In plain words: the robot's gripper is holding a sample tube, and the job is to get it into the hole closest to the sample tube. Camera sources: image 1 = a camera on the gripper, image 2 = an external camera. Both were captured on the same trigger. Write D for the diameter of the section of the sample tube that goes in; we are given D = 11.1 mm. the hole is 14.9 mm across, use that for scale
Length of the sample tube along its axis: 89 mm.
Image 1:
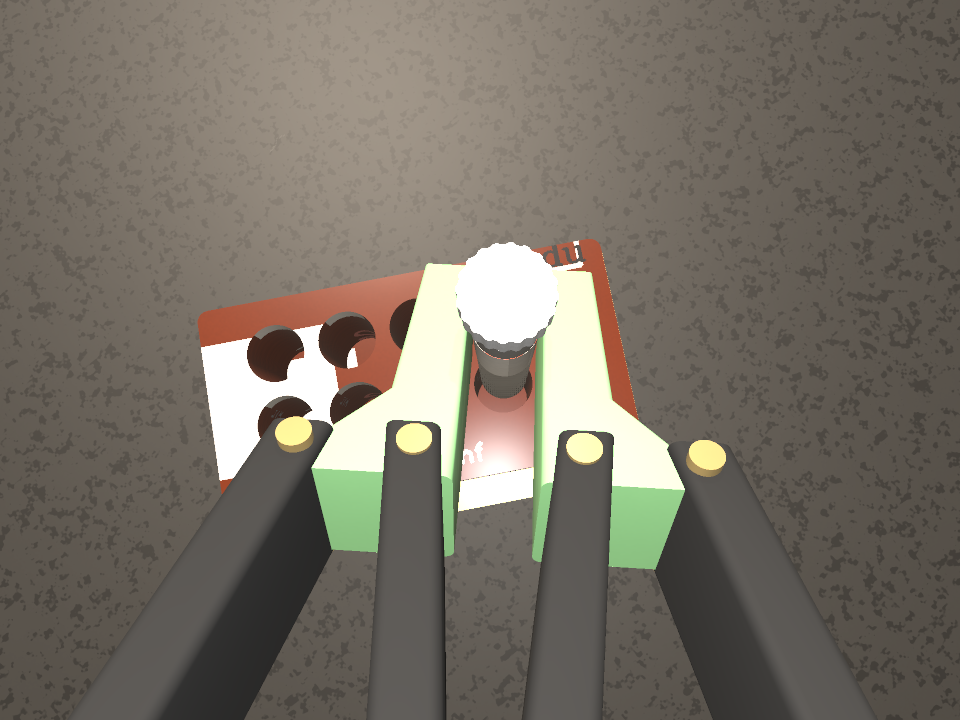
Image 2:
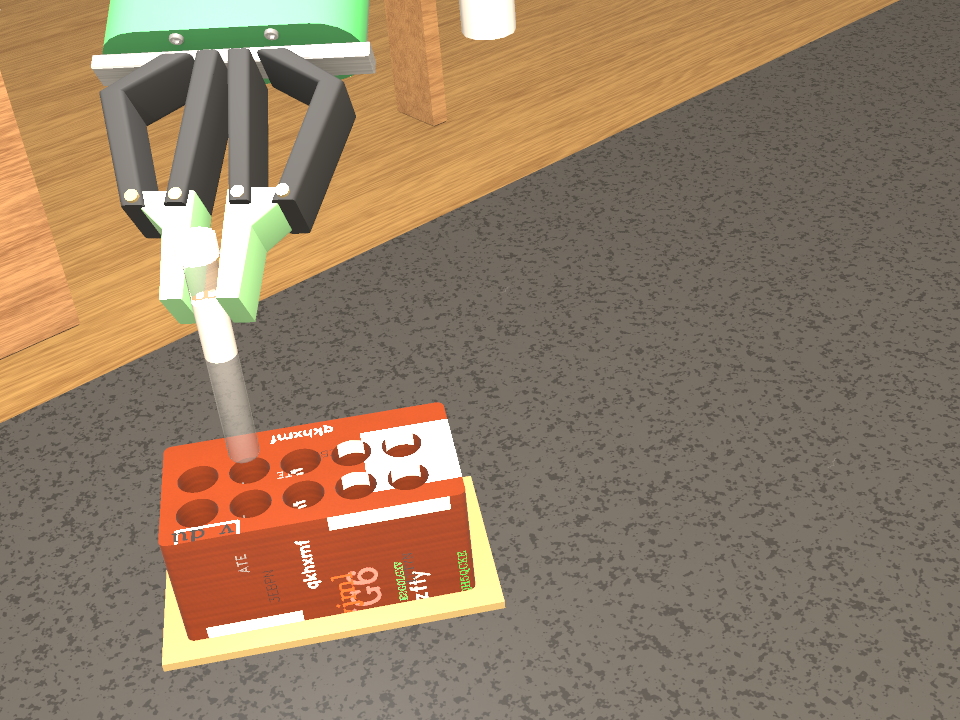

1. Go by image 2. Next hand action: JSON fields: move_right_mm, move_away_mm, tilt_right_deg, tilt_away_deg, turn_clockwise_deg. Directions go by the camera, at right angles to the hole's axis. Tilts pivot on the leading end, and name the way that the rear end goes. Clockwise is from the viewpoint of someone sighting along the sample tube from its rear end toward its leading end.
{"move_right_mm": 0.3, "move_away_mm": 0.7, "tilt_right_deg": 0, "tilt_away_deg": 0, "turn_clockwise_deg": 0}
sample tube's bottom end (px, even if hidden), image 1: [503, 376]
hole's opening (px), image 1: [503, 383]
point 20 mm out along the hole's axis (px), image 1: [503, 373]
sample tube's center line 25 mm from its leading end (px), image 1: [504, 361]
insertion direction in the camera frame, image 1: [0.02, 0.14, 0.99]
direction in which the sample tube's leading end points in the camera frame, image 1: [0.02, 0.14, 0.99]
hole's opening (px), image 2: [249, 470]
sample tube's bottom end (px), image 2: [244, 454]
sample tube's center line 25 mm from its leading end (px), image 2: [231, 398]
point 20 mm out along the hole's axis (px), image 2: [239, 427]
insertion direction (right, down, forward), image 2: [0.07, 0.82, 0.57]
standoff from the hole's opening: 8.2 mm
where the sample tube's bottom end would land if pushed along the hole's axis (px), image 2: [249, 471]
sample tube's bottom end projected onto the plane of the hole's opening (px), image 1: [503, 380]
